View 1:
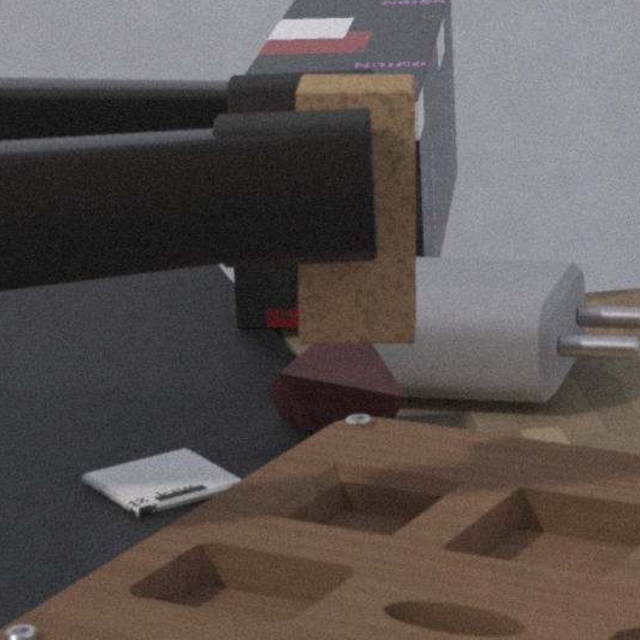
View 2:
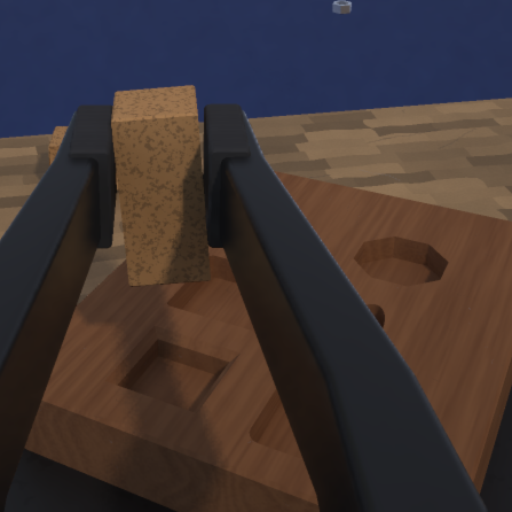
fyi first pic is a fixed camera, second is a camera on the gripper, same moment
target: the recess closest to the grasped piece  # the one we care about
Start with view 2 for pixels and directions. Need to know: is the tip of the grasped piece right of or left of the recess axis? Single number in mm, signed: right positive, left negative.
-0.5
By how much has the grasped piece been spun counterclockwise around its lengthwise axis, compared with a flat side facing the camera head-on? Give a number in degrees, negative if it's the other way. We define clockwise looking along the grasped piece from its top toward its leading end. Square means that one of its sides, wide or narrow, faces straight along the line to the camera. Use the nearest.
-2
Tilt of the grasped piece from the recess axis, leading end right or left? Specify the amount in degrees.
4° right
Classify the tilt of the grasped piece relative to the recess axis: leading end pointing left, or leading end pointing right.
Right
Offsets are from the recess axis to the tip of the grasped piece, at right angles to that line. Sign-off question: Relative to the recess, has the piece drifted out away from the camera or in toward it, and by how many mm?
Out away from the camera, 0.7 mm
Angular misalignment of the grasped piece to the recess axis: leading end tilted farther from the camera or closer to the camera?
Closer
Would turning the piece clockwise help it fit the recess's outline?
Yes.
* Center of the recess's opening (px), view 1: (362, 498)
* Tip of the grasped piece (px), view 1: (358, 330)
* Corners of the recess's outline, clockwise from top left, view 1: (276, 511), (340, 469), (446, 485), (386, 529)
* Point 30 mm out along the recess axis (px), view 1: (353, 313)
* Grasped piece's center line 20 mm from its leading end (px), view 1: (357, 201)
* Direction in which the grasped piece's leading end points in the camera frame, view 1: [-0.01, 0.98, 0.18]
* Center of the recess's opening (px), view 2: (174, 366)
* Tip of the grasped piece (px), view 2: (169, 264)
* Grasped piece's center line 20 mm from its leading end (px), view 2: (161, 181)
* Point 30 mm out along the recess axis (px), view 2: (171, 254)
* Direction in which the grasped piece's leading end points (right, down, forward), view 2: [0.09, 0.94, 0.34]
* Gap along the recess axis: 27.0 mm
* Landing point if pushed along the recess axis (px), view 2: (171, 364)
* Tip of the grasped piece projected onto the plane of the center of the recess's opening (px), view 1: (367, 496)
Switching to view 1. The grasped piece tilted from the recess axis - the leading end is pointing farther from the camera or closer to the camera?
Closer
